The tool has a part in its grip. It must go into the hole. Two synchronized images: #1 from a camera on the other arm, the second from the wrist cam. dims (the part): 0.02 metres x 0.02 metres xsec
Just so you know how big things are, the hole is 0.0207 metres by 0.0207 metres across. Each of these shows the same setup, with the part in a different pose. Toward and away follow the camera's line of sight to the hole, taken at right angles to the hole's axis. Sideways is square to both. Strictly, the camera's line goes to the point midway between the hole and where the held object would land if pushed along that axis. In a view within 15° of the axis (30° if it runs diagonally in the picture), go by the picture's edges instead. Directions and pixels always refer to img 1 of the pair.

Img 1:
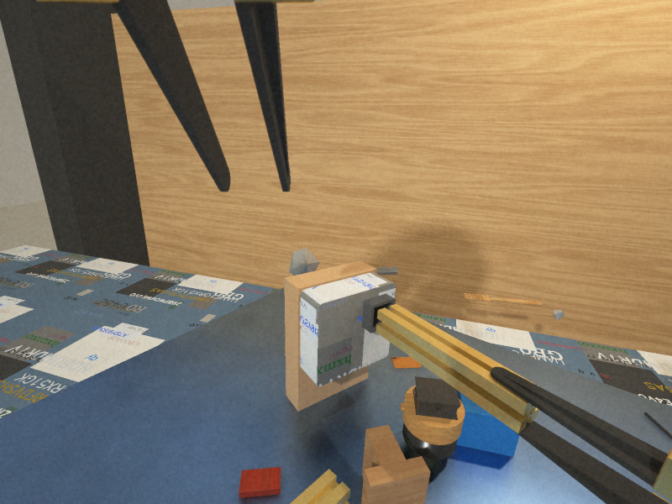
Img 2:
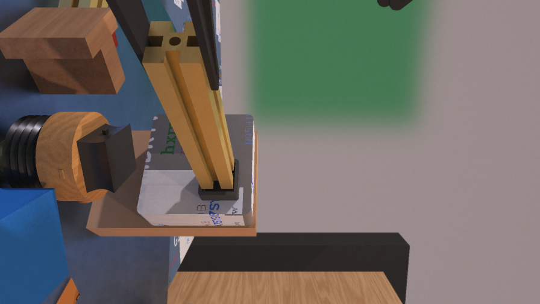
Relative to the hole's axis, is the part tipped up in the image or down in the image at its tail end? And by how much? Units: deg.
0°
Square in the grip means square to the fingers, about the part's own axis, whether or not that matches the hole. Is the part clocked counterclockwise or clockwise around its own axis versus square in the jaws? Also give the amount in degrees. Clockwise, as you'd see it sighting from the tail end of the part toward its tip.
0°
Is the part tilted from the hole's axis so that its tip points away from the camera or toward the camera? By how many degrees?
0°
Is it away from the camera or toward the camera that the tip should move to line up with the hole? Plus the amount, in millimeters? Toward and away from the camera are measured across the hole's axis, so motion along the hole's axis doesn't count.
0 mm
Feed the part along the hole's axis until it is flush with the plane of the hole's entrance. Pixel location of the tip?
[383, 315]

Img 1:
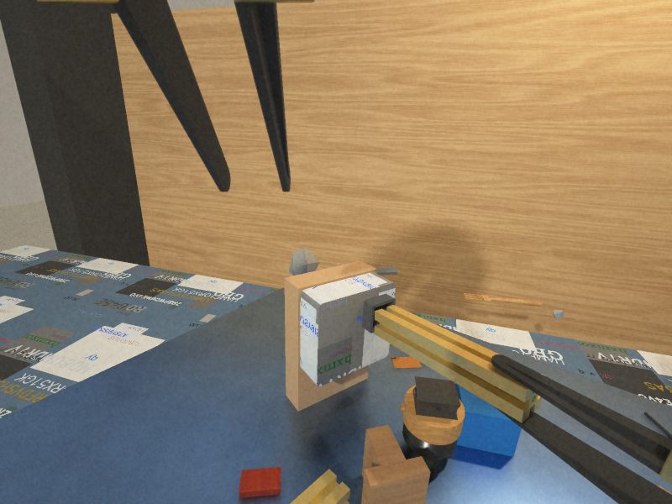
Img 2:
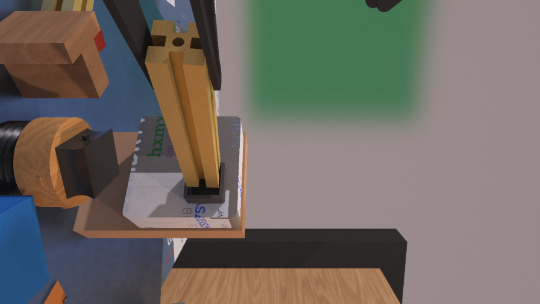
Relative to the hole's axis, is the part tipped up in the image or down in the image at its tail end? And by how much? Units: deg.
up, 4°
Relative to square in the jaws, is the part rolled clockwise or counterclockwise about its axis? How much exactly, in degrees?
0°
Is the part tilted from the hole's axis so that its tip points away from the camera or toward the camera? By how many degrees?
away, 3°
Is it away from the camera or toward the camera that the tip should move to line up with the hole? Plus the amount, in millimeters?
away, 2 mm
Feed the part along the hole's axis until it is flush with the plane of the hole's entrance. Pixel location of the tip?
[380, 316]

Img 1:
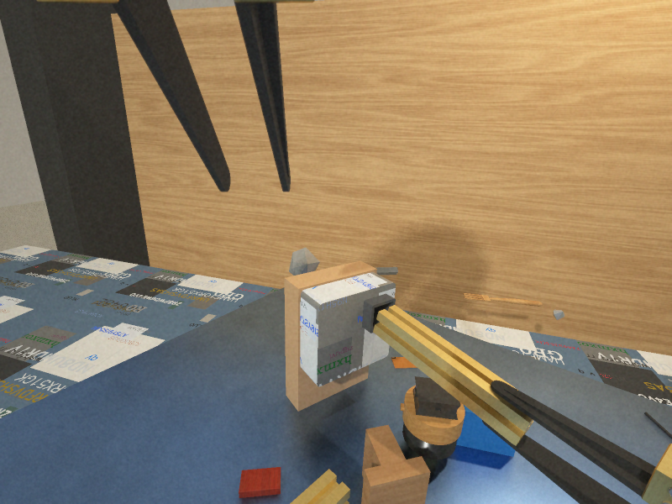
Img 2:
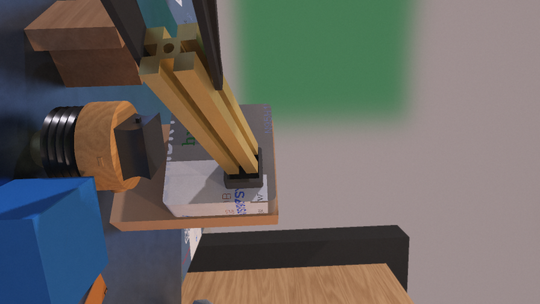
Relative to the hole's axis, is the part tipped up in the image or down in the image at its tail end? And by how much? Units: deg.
down, 3°
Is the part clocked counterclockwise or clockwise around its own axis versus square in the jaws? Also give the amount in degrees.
counterclockwise, 1°
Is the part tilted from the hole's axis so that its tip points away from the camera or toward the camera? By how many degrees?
toward, 10°
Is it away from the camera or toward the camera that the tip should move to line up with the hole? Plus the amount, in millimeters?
away, 2 mm
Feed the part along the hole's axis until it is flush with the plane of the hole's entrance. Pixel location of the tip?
[380, 316]

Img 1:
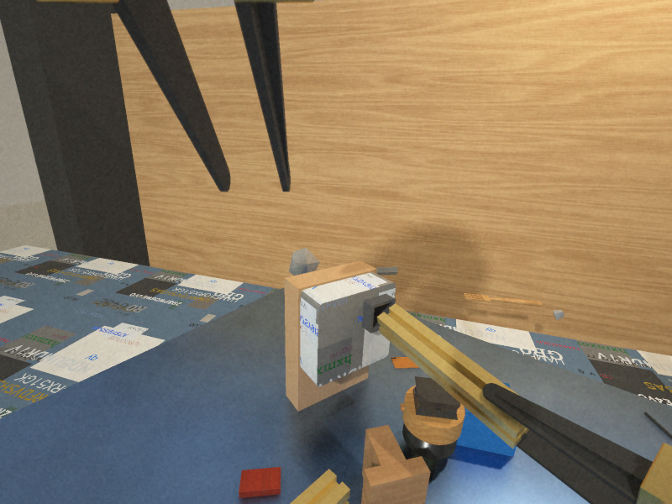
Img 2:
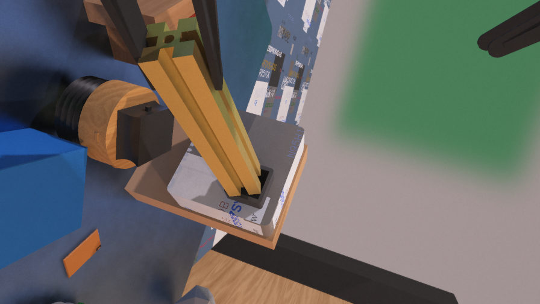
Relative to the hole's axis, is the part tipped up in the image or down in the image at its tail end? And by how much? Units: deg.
down, 5°
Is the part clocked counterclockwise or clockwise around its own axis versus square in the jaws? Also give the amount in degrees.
counterclockwise, 1°
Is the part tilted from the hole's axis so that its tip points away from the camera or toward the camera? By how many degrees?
toward, 5°
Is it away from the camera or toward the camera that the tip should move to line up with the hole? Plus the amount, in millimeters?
toward, 3 mm
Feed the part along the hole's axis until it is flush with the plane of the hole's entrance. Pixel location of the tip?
[384, 316]

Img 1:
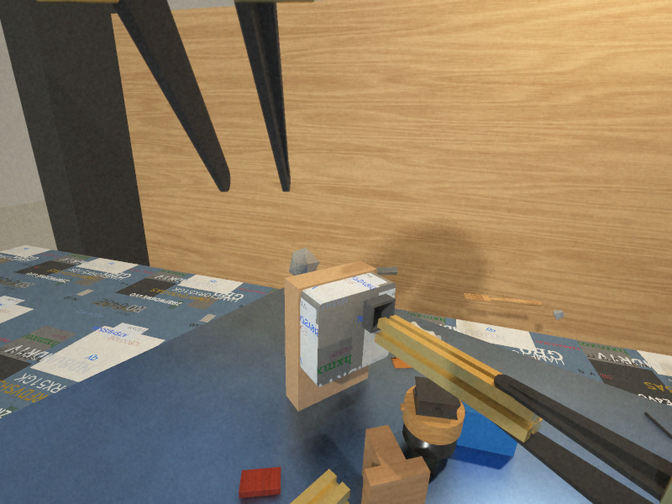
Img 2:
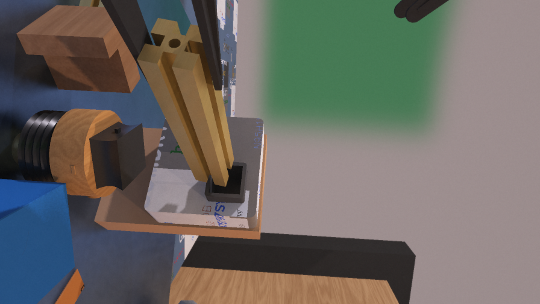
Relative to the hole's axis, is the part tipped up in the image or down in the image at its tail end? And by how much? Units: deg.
up, 2°
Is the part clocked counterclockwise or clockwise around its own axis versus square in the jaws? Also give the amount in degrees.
clockwise, 13°
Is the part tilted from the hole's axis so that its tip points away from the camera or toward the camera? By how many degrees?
toward, 1°
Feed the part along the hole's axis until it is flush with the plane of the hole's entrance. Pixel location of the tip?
[379, 324]

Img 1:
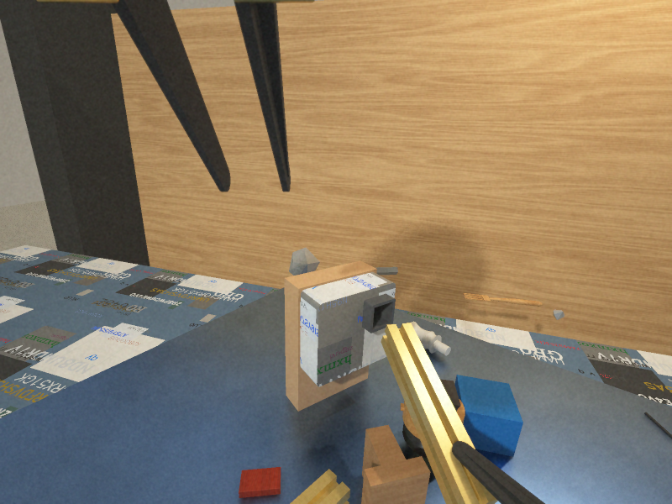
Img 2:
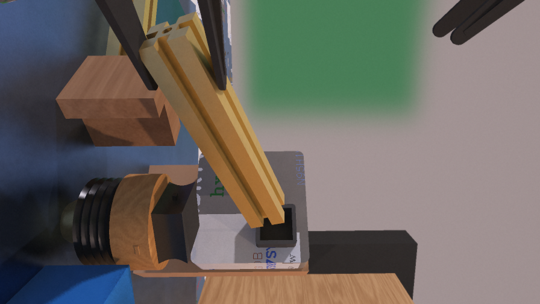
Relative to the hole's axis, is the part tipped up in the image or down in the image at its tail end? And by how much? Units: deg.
down, 27°
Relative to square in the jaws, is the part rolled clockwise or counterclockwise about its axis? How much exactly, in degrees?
clockwise, 2°
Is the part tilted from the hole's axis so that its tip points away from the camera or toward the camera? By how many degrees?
away, 4°
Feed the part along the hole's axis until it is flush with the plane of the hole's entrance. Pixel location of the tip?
[379, 321]
